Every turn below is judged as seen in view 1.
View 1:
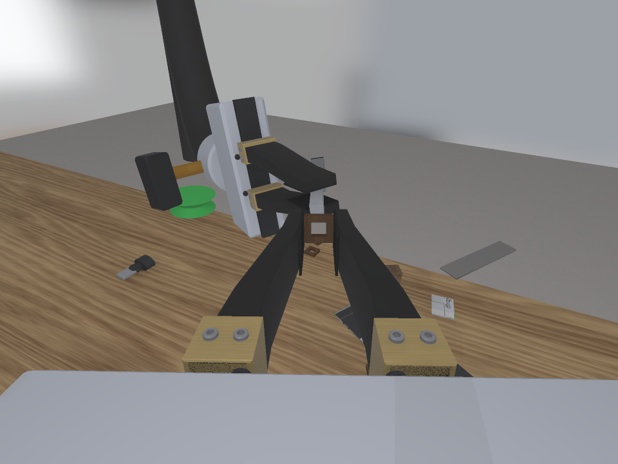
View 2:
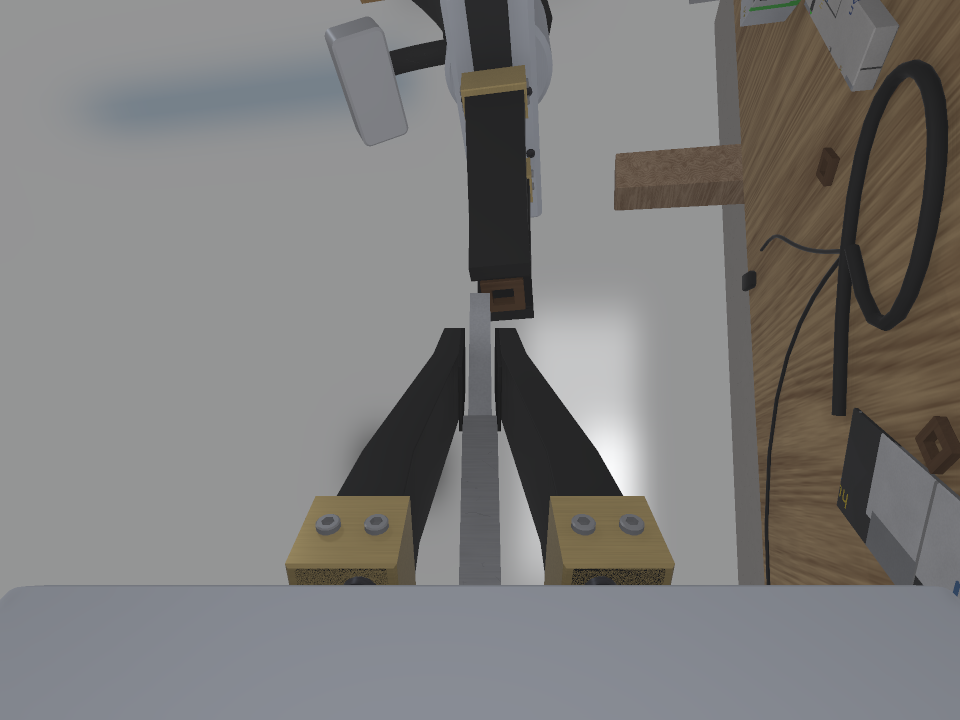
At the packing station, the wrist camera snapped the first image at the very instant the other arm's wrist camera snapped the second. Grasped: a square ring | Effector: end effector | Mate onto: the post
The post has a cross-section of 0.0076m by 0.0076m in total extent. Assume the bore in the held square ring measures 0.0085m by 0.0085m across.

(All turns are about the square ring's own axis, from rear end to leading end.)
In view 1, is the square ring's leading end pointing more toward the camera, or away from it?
away
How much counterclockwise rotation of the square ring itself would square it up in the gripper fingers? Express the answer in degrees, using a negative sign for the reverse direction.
0.0
